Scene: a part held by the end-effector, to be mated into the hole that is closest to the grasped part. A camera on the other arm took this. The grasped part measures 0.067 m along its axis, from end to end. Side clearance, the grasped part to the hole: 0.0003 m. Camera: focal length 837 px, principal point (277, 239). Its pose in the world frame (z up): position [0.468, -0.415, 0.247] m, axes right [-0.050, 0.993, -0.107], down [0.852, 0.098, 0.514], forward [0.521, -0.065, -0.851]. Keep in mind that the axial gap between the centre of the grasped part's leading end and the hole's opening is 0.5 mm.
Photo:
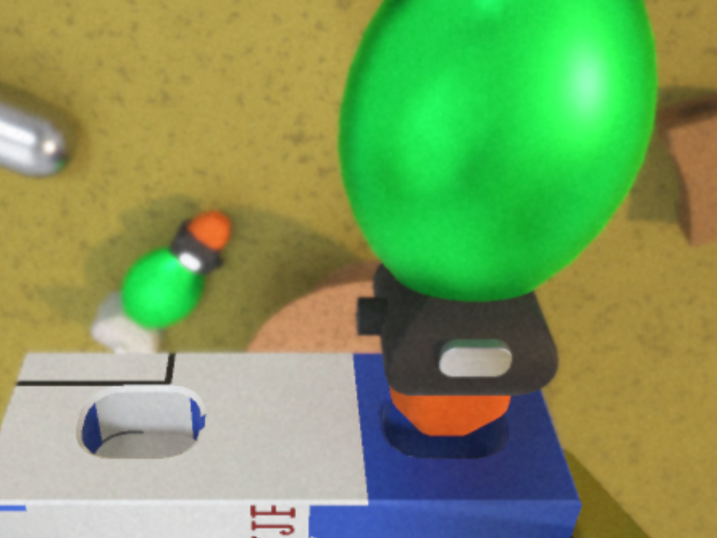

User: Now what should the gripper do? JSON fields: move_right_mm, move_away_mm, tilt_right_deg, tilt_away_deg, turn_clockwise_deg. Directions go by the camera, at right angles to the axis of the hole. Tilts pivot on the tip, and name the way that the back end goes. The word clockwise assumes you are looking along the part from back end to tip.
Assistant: {"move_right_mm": 0.0, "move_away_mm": 0.2, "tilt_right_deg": 0, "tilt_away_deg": 0, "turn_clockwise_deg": 0}

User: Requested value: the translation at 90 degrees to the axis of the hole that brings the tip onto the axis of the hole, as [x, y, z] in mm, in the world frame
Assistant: [0.0, 0.0, -0.2]

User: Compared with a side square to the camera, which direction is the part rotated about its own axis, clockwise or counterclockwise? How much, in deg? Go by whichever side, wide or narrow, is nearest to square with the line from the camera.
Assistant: 16° counterclockwise

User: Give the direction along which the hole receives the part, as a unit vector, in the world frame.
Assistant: [1.00, 0.04, -0.08]

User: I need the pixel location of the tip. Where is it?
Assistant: (443, 418)

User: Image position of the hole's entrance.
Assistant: (442, 420)

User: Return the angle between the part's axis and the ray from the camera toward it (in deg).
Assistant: 43

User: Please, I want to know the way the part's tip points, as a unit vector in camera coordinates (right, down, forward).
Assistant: [0.00, 0.81, 0.58]

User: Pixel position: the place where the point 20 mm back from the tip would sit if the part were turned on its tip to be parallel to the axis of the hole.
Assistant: (466, 279)

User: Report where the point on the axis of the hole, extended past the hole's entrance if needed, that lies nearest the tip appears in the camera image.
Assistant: (443, 417)

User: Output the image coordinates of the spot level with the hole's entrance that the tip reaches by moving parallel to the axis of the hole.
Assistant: (442, 421)
